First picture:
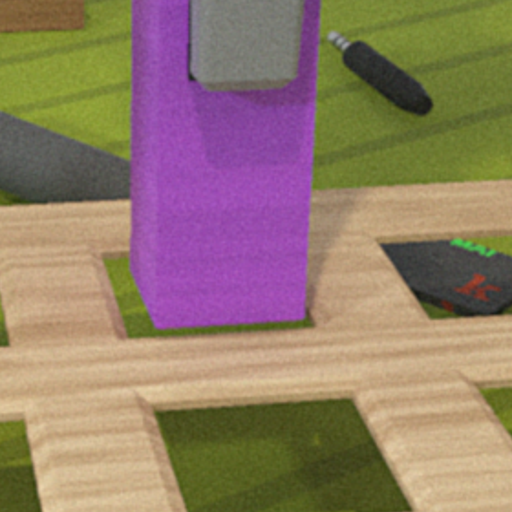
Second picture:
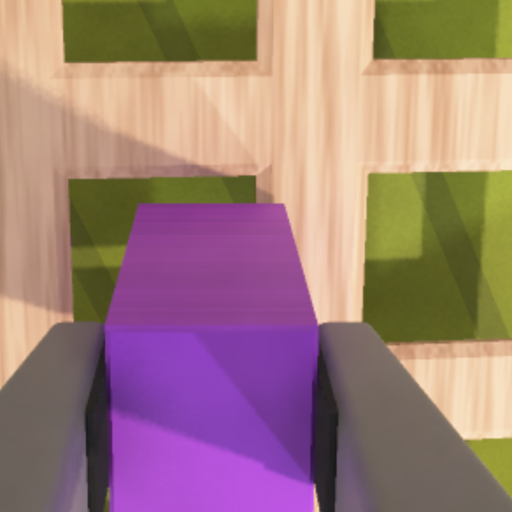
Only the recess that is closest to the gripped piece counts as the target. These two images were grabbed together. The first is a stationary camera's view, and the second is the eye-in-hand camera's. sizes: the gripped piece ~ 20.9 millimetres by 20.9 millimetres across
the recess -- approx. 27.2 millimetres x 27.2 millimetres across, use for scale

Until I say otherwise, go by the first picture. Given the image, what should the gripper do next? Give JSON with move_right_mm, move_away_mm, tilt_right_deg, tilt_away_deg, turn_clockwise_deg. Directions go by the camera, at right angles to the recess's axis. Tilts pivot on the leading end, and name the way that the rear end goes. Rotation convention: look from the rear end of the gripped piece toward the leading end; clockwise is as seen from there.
{"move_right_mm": -1.4, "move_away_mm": 6.7, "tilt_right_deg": 1, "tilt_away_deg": -5, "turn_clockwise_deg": 0}
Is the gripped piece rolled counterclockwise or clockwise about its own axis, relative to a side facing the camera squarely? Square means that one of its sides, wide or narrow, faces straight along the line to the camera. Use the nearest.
counterclockwise
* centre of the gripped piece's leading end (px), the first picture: (213, 296)
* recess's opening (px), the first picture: (204, 280)
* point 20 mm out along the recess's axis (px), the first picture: (211, 156)
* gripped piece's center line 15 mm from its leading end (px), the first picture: (216, 198)
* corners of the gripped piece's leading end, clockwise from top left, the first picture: (133, 274), (263, 266), (299, 320), (158, 329)
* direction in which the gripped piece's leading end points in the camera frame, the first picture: [0.01, 0.92, 0.38]
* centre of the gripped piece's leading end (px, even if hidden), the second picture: (211, 271)
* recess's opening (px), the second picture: (164, 269)
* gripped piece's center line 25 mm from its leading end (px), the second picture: (211, 333)
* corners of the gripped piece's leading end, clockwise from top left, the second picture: (142, 206), (280, 206), (278, 335), (144, 335)
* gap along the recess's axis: 1 mm
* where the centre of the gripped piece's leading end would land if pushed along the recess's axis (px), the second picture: (210, 269)
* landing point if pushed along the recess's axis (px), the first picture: (213, 303)
